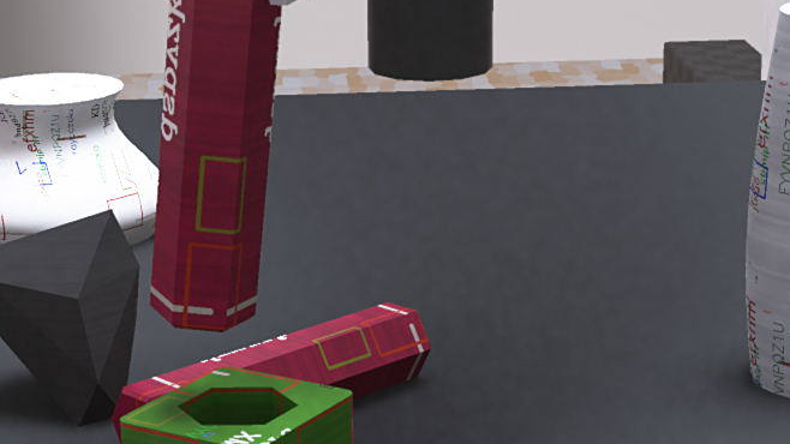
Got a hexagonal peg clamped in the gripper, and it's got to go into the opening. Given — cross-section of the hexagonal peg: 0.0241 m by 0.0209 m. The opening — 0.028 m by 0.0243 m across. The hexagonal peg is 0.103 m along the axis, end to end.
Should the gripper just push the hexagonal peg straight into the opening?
Not yet. Swing the hexagonal peg's tail end 7° left and 4° farther from the camera, pivoting on its lower end. Shift the hexagonal peg 7.2 mm right and 4.6 mm closer to the camera. Then guide it straight in.
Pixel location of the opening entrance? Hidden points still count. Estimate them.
[237, 405]
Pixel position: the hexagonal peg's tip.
[202, 314]
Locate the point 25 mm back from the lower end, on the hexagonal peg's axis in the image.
[210, 211]
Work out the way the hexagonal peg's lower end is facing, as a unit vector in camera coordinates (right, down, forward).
[-0.09, 0.92, 0.38]
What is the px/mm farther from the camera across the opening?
1.6
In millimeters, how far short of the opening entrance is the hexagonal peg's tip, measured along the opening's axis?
20.8 mm
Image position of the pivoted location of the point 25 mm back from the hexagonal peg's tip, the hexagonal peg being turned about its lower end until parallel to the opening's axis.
[197, 208]
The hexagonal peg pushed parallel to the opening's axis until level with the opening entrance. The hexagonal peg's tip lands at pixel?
[206, 400]
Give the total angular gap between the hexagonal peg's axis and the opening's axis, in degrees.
8
